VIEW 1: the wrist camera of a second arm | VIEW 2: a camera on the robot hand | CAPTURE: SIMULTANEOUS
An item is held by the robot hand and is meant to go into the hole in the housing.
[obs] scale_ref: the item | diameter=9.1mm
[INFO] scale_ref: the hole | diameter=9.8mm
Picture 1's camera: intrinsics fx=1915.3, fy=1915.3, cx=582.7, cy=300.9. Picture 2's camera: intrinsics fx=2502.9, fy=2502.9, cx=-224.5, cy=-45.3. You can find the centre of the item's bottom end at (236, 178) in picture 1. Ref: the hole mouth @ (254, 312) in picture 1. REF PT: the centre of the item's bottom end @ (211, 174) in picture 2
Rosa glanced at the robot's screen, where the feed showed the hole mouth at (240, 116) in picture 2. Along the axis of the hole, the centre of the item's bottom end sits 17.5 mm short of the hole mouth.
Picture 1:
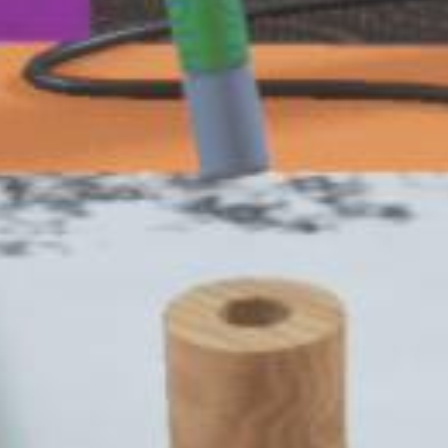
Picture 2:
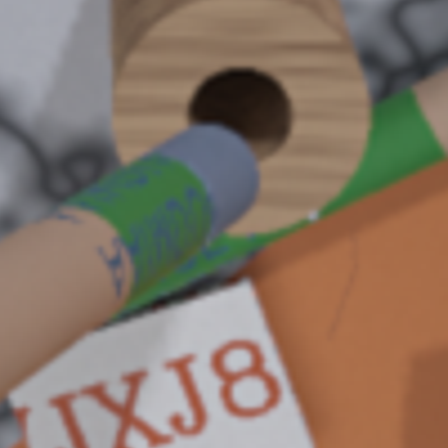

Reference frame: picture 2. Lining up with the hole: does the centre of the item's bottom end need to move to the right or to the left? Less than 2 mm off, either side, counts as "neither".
right
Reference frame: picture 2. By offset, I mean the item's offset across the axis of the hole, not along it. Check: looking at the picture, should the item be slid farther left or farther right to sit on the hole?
Farther right
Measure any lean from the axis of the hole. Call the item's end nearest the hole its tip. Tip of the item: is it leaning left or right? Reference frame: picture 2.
Right.
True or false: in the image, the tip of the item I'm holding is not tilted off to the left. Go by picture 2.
True
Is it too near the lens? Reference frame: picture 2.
Yes
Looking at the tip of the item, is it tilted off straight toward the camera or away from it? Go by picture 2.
Away
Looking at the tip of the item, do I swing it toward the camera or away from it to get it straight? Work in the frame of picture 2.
Toward
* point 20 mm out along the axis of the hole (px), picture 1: (250, 167)
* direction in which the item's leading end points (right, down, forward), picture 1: [0.17, 0.98, 0.10]
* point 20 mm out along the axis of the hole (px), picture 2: (252, 194)
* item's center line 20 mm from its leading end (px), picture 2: (134, 226)
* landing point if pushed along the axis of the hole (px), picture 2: (203, 107)
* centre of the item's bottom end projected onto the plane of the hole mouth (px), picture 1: (240, 303)
